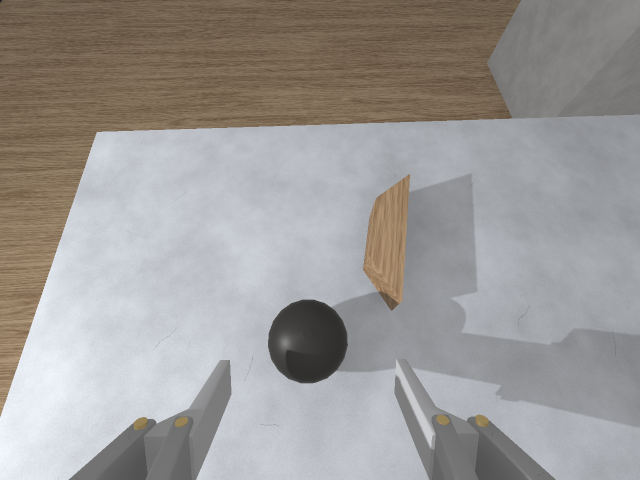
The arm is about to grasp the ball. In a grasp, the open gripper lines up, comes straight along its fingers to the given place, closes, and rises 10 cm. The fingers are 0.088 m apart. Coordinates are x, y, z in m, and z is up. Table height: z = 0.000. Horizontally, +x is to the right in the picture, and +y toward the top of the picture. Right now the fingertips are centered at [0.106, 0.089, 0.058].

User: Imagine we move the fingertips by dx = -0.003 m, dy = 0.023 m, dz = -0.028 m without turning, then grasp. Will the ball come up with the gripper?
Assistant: Yes
